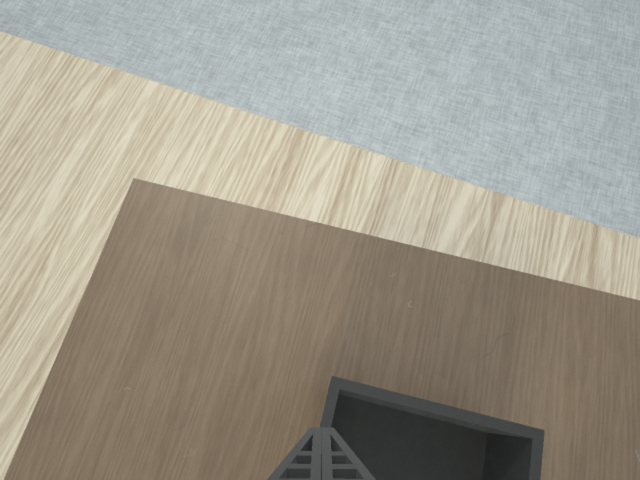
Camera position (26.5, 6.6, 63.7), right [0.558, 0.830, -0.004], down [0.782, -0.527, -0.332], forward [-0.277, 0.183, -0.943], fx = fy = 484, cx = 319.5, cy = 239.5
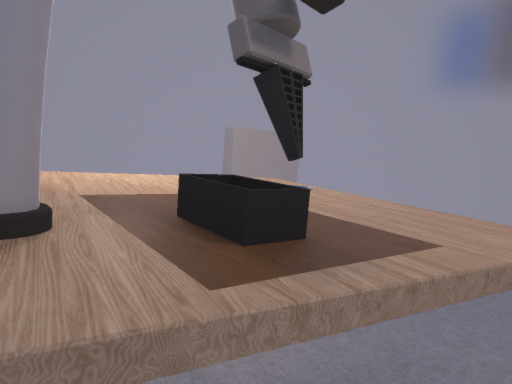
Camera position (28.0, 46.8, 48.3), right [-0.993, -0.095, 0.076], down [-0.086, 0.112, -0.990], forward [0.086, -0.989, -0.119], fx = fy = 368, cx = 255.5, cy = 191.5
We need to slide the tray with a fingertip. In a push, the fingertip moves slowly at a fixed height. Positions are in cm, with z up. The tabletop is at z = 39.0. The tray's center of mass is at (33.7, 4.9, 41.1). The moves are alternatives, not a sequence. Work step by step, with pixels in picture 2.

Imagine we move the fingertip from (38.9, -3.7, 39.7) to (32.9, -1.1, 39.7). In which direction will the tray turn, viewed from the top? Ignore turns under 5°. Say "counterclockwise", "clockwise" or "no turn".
Center of mass: (237, 209)
Path: (209, 205) to (249, 212)
Looking along the push, its line passes 5.8 cm left of the center of mass.
Pushing on the left turns it clockwise.
Answer: clockwise

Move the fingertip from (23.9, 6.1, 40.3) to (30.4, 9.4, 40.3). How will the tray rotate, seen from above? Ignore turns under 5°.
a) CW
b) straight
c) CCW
Center of mass: (237, 209)
Path: (322, 225) to (261, 226)
Looking along the push, its line passes 5.5 cm left of the center of mass.
Pushing on the left turns it clockwise.
Answer: a
